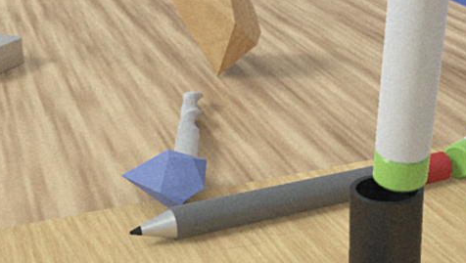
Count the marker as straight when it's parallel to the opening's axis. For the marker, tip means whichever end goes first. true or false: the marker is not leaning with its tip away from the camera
false
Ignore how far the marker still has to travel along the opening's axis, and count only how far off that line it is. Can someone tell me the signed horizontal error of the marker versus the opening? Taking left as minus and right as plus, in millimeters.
+3 mm
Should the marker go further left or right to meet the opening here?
left
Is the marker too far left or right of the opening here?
right
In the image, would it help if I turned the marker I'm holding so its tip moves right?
Yes
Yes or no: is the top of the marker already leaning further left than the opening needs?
no
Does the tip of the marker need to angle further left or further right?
Further right
